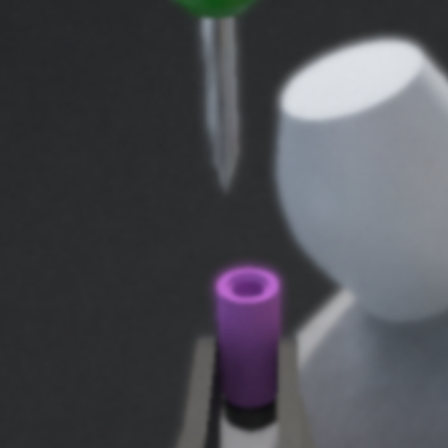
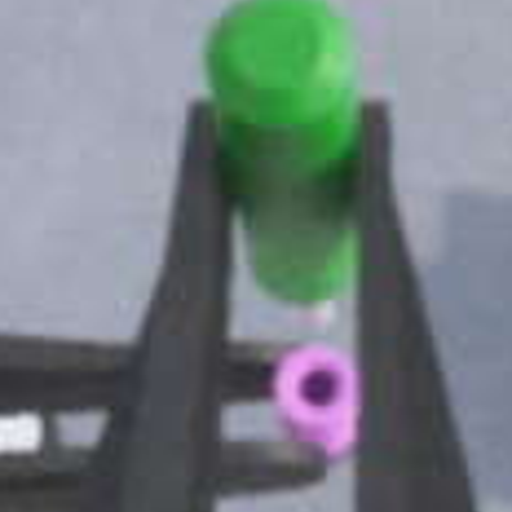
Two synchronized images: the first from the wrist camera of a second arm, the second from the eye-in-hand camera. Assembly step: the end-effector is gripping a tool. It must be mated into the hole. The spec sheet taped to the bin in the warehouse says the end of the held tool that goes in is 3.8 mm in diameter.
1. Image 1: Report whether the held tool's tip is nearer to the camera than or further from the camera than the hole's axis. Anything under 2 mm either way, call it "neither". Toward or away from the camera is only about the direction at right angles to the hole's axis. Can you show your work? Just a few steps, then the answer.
Image 1: tip at [225, 192], hole at [247, 284]
Image 2: tip at [314, 328], hole at [316, 385]
Let g be the gap along the axis, d the offset away from image 1's camera, and s the offset to the right in image 1
s ≈ -2.6 mm
In image 1 it looks 11.9 mm out along the axis: 0.83 g + 0.55 d + 0.01 s = 11.9
In image 2 it looks 0.4 mm across the axis (right is positive): 1.0 d + 0.01 s = 0.4
Solving: g = 14.1 mm, d = 0.4 mm
Answer: neither
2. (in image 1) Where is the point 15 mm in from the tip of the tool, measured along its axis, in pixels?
[220, 83]
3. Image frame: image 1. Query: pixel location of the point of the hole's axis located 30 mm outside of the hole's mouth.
[241, 76]
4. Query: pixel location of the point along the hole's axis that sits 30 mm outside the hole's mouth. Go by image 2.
[308, 311]
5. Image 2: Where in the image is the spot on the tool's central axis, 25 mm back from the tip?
[304, 255]
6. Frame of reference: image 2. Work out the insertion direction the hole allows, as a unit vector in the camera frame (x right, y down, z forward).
[0.02, 0.30, 0.96]
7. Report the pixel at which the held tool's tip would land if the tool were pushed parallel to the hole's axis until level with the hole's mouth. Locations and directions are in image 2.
[317, 362]
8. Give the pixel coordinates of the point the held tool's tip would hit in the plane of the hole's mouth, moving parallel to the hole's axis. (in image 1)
[229, 283]
